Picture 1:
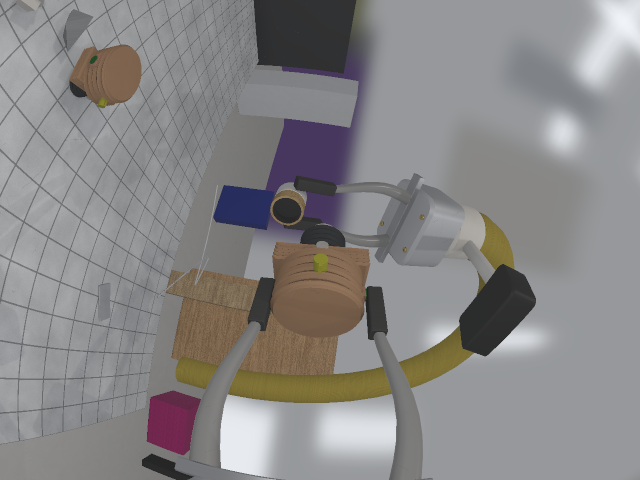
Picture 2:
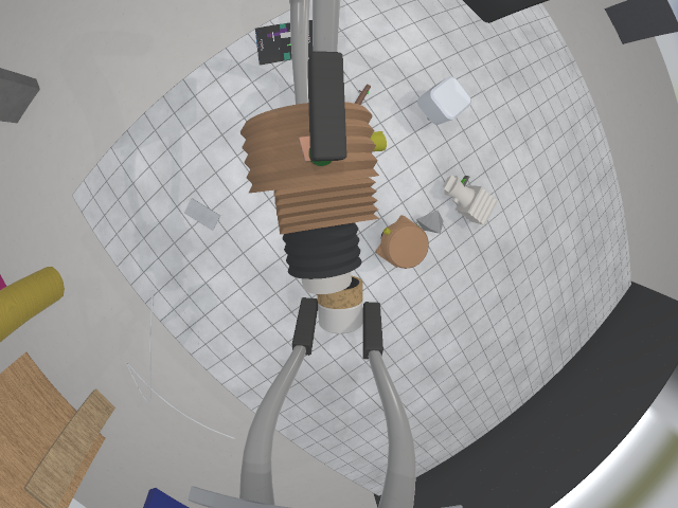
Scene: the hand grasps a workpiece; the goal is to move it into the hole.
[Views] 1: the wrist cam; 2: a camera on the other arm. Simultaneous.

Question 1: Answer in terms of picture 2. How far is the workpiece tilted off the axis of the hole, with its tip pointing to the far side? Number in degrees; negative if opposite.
0.9

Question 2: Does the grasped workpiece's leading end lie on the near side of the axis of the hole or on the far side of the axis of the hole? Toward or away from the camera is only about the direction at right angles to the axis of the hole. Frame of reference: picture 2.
Near side

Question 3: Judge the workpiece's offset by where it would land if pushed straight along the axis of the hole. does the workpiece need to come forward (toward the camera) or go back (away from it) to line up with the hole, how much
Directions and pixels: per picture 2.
back, 28.5 mm

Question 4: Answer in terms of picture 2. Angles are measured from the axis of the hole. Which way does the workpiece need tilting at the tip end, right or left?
Left

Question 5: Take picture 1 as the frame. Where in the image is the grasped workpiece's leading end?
[323, 234]

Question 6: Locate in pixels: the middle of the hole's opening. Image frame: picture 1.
[286, 210]

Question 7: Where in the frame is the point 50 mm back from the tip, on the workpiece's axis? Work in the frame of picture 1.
[318, 291]

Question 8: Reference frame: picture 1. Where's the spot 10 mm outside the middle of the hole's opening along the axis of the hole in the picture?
[284, 218]

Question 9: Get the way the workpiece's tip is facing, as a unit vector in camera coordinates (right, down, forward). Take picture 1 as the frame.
[0.06, -0.64, 0.76]

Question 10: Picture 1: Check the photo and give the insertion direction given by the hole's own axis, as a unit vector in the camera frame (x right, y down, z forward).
[0.06, -0.58, 0.82]

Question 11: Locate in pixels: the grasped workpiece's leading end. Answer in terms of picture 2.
[327, 284]

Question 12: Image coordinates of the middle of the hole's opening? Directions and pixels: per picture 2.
[339, 282]

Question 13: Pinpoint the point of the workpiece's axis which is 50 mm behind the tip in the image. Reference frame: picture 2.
[310, 159]

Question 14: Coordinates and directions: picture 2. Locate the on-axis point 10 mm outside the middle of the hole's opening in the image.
[338, 263]

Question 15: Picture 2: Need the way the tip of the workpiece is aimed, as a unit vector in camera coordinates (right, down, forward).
[0.12, 0.95, 0.27]

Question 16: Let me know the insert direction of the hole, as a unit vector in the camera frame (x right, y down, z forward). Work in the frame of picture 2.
[0.04, 0.97, 0.26]

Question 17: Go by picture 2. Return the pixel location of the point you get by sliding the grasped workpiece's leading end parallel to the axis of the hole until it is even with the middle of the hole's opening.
[328, 306]

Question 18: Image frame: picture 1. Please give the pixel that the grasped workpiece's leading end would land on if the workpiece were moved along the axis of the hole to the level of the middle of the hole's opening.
[324, 226]

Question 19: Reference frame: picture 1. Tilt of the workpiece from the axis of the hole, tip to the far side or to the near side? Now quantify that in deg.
Near side, 4.7°

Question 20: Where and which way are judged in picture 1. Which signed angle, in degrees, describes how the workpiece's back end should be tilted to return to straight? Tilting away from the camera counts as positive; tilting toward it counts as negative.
-4.7°
